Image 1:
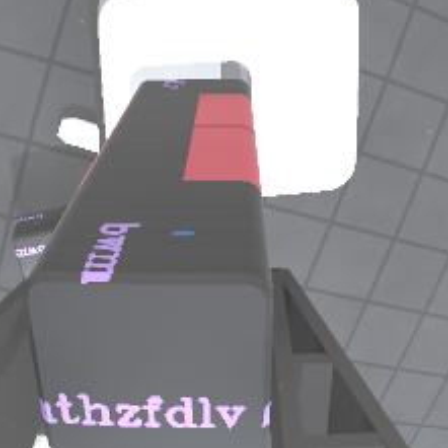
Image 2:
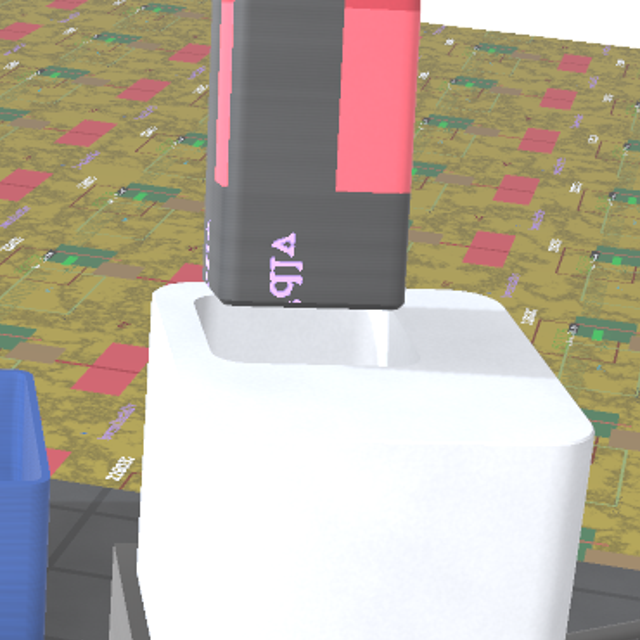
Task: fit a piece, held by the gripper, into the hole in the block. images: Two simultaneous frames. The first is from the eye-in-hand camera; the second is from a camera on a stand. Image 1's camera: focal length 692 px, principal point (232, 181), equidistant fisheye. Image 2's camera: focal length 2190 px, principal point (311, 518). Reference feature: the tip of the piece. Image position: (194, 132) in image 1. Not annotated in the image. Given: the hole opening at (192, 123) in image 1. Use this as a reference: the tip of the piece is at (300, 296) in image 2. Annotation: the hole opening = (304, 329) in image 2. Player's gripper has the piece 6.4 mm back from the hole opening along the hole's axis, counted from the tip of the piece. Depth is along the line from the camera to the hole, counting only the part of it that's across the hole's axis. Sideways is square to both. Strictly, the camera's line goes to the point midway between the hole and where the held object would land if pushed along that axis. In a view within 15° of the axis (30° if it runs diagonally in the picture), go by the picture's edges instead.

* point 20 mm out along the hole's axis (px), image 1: (201, 140)
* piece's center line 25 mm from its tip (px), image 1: (190, 158)
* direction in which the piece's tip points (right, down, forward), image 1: [0.00, -0.34, 0.94]
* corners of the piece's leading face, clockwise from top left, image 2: (206, 283), (369, 288), (400, 310), (224, 305)
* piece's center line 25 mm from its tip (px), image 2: (306, 159)
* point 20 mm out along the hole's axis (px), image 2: (313, 225)
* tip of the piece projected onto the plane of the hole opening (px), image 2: (297, 329)
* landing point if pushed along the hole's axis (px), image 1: (192, 127)
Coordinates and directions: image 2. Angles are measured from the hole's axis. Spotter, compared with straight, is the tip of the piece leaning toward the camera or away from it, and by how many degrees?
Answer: Toward the camera, 10°
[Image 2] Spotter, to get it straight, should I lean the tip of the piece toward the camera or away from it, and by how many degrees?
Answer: Away from the camera, 10°
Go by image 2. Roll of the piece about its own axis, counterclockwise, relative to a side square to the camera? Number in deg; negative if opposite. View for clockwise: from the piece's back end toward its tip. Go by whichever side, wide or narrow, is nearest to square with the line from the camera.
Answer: 9
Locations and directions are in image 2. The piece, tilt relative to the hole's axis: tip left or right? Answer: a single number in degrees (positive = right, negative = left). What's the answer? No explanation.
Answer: 2
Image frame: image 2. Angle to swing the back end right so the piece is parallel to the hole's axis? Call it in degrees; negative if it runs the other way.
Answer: 2
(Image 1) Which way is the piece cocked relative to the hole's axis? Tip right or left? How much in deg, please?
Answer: 10° right
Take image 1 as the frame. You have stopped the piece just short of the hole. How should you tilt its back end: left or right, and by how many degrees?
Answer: Right, 10°
